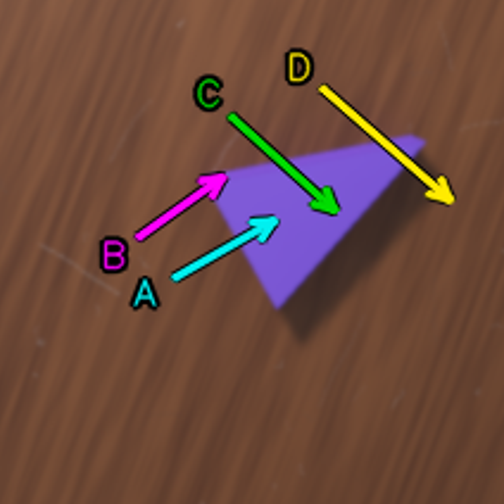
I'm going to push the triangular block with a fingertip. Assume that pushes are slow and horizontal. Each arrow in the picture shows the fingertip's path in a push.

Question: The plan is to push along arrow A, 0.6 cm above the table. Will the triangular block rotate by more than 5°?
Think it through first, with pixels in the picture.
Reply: The push goes from (175, 277) to (273, 221).
In the picture, it goes mostly right.
The center of mass is at (298, 206).
The push's line passes through the center of mass.
Pushing right, through the center of mass, slides it with almost no turn.
Answer: No
